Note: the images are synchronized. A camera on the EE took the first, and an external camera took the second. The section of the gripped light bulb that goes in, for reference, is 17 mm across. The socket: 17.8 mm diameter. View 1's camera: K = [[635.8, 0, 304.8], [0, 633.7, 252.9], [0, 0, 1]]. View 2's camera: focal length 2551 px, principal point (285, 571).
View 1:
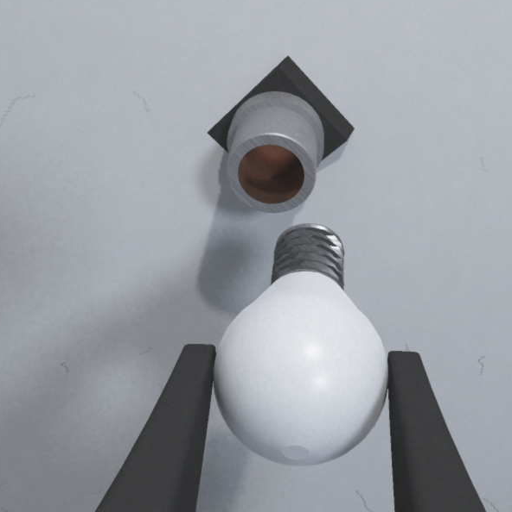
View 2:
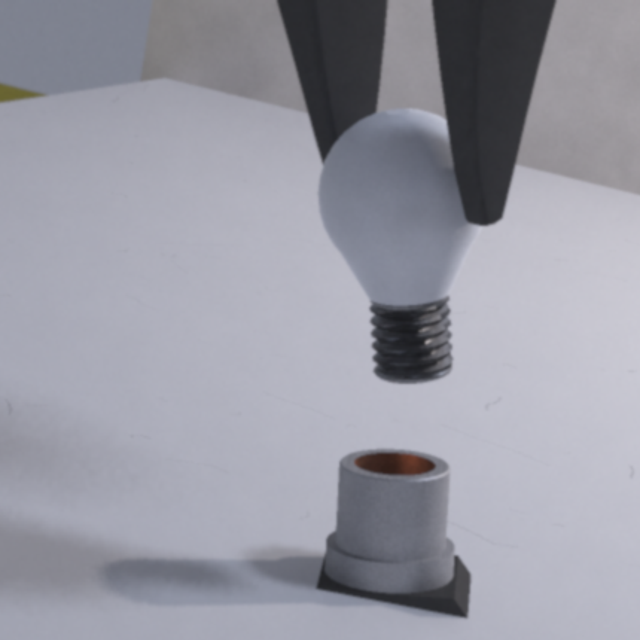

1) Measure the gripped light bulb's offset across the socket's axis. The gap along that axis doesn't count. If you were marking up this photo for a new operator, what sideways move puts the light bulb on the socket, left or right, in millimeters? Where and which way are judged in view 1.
Left, 11 mm
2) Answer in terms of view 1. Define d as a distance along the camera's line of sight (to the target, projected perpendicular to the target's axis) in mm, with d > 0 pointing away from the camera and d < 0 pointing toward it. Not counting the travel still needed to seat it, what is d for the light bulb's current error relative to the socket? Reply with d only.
6
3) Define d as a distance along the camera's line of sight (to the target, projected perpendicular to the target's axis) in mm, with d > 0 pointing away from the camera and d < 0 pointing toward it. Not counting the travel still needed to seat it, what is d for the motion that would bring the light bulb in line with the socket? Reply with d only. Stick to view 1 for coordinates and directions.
-6
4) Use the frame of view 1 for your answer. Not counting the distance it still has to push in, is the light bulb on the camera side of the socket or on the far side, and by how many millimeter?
On the far side, 6 mm.
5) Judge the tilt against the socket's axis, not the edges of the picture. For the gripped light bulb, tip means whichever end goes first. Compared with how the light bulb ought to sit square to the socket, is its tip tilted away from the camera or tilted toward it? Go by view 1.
Toward it
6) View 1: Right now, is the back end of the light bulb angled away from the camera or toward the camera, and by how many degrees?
Away from the camera, 8 degrees
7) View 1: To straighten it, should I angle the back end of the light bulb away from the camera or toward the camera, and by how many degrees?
Toward the camera, 8 degrees
